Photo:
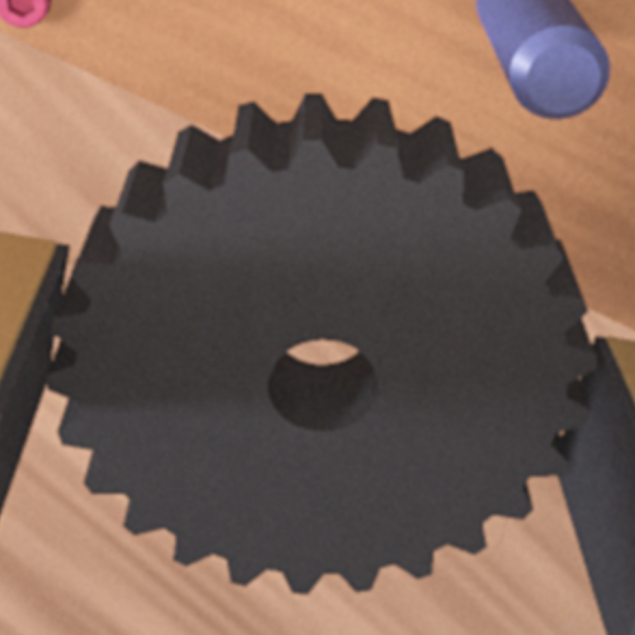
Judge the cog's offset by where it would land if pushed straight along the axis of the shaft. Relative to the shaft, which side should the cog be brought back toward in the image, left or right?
Right
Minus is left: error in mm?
-31 mm
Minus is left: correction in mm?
31 mm
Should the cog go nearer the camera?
Yes
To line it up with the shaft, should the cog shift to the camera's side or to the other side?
the camera's side
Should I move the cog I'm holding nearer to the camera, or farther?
I should move it nearer.
